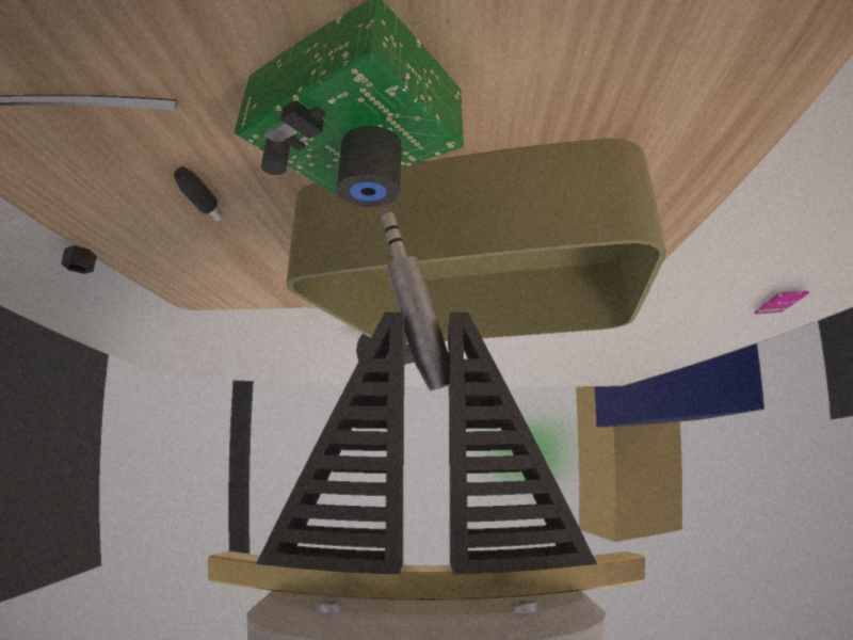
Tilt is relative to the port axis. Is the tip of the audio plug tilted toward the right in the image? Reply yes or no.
no

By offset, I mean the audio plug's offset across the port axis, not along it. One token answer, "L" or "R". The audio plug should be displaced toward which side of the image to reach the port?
L

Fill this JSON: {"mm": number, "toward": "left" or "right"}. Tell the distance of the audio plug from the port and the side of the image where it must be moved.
{"mm": 5, "toward": "left"}

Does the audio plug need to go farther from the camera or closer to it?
Closer to the camera, by 1 mm.
